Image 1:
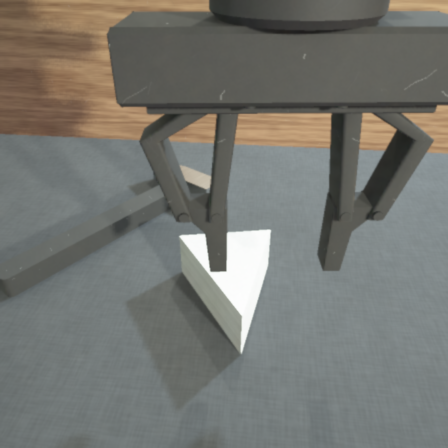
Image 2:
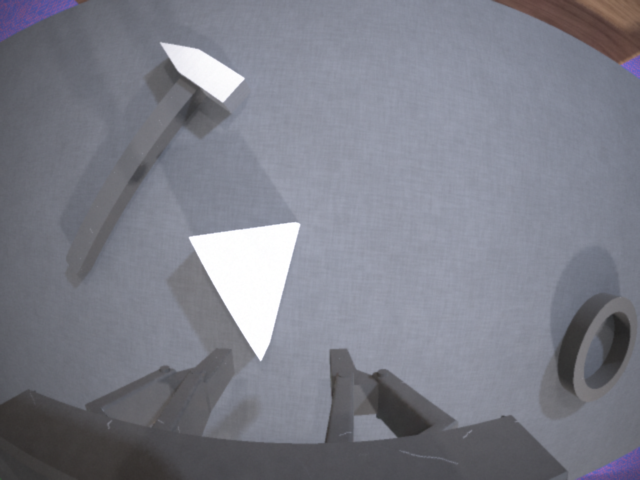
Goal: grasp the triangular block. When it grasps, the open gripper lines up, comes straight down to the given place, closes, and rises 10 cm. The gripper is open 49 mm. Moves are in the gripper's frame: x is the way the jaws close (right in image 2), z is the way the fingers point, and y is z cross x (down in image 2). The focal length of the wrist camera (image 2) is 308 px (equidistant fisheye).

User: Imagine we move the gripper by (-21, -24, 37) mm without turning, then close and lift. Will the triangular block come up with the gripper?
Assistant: Yes

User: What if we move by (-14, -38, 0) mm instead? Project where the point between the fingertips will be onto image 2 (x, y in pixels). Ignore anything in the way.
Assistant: (247, 288)

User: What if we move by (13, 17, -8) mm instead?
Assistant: (306, 398)
